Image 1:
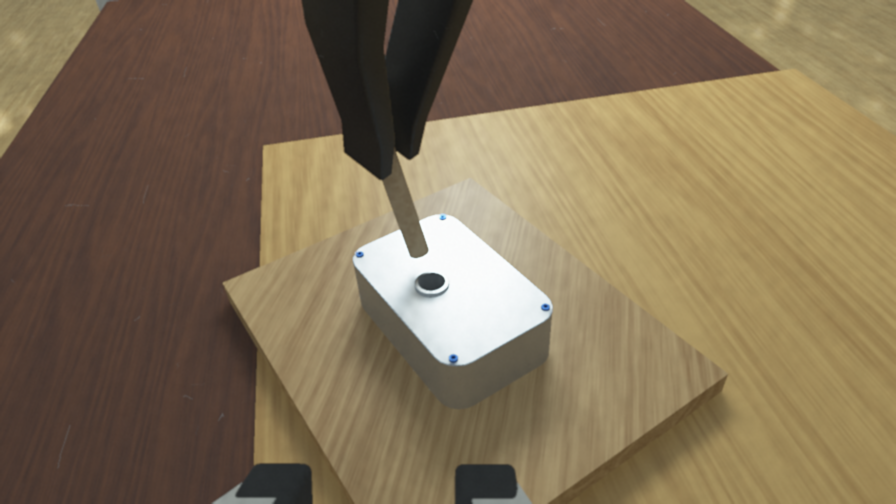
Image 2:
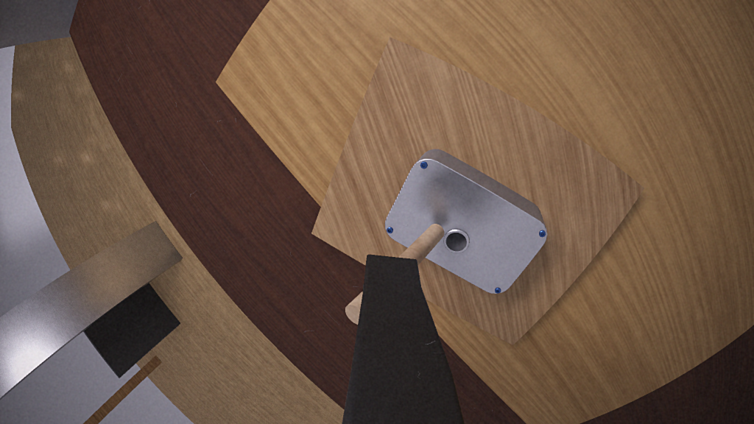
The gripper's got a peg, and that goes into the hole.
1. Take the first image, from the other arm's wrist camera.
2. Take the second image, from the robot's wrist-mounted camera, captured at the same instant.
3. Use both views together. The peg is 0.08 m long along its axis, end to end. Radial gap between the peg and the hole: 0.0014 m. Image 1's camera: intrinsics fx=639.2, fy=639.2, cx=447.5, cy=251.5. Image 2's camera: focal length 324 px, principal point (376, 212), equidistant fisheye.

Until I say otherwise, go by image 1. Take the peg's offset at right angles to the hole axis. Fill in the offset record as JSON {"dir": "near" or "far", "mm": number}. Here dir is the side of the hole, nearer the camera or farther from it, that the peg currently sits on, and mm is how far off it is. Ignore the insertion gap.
{"dir": "far", "mm": 13.6}
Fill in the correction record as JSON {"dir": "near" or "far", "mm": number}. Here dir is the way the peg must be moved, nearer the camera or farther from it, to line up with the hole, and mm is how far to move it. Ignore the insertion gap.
{"dir": "near", "mm": 13.6}
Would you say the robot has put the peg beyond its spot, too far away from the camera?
Yes
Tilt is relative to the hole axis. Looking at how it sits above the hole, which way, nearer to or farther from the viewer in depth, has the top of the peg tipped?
Away from the viewer
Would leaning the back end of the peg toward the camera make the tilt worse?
No
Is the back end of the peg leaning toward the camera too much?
No
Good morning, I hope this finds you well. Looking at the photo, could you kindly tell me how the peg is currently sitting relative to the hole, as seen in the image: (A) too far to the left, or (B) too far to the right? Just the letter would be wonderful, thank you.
A
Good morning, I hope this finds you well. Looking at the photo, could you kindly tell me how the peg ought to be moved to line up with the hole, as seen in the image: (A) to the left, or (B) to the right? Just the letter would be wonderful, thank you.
B
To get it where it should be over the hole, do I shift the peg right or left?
right
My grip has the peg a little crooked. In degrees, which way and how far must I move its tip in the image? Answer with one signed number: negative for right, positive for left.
12°
